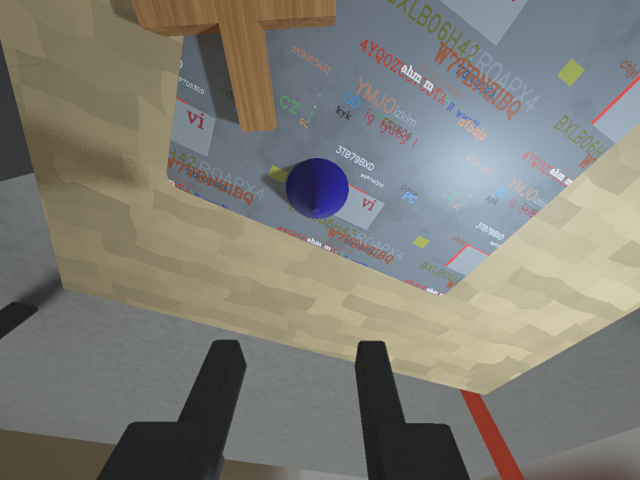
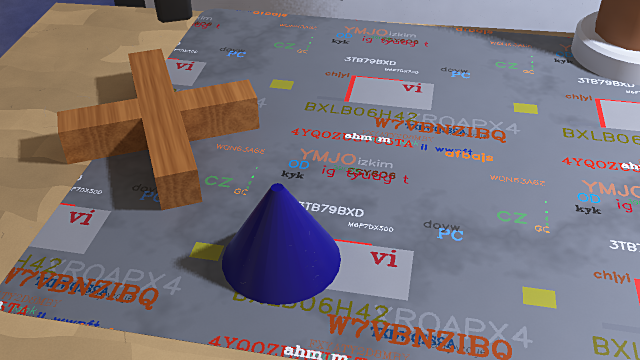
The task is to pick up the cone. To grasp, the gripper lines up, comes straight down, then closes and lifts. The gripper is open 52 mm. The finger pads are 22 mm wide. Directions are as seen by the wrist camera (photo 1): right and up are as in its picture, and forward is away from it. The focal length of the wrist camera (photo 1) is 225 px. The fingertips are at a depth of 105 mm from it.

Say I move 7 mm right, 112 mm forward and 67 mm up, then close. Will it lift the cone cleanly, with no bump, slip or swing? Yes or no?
No

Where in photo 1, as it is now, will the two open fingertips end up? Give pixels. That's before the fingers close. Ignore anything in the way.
[290, 225] and [344, 225]

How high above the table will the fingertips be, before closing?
28 mm

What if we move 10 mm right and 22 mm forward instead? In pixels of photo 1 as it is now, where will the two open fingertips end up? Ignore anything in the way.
[275, 332] and [367, 333]

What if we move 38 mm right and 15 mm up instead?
[324, 319] and [436, 319]

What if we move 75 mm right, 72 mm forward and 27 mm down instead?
[370, 341] and [437, 341]

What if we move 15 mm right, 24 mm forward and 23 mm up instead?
[283, 291] and [374, 291]

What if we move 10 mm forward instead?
[251, 342] and [352, 342]

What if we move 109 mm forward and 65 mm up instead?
[282, 227] and [337, 227]

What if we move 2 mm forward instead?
[245, 350] and [355, 351]
